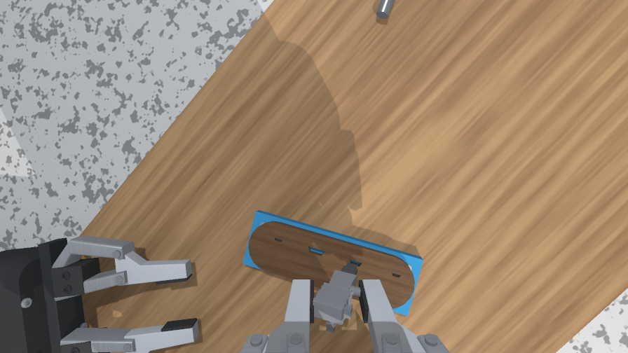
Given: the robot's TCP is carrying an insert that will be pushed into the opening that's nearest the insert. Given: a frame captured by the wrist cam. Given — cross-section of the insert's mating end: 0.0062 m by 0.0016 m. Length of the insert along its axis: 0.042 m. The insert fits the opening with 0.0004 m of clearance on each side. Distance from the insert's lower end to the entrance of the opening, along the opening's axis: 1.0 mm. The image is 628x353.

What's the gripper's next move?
Tilt the insert's back end 16 degrees right and 13 degrees to the near side, pivoting on its leading end. Twist it 10 degrees clockwise, as seen from its back end. Shift the insert 1 mm right and 1 mm to the near side. Then push it straight in.
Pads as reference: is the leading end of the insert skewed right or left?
right
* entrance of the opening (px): (355, 263)
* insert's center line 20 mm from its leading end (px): (342, 284)
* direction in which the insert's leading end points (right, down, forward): [0.39, -0.23, 0.89]
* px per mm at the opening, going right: 1.8
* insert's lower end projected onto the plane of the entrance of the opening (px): (352, 264)
